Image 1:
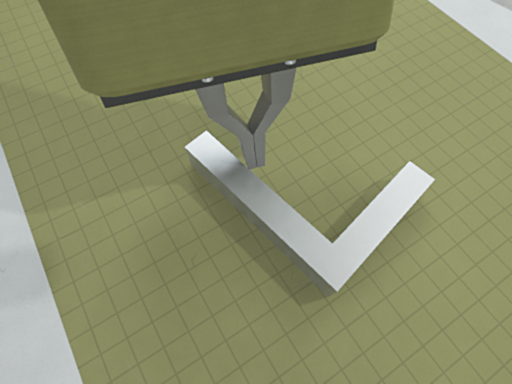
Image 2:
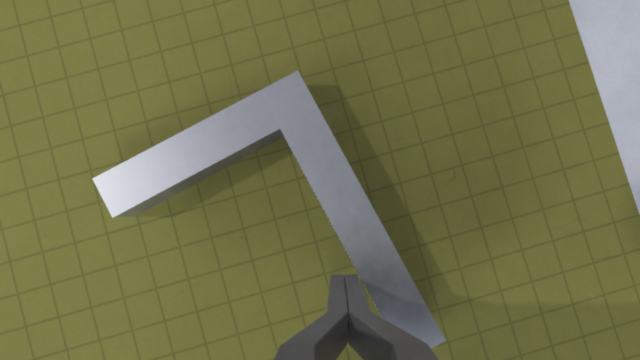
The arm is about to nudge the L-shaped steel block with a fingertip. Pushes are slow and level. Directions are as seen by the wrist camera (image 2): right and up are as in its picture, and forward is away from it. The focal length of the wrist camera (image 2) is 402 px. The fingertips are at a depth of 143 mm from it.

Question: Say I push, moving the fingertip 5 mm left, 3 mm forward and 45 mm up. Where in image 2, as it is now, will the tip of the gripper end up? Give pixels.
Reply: (329, 162)

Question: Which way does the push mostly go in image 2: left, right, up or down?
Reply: up

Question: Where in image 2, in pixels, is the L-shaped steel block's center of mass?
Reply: (290, 191)

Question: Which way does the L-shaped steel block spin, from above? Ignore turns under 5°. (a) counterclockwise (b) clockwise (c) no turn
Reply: a

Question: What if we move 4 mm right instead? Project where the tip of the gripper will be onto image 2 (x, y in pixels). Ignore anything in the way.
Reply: (353, 289)

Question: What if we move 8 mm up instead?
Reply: (343, 266)

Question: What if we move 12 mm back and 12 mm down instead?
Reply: (345, 338)

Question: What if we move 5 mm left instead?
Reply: (329, 289)
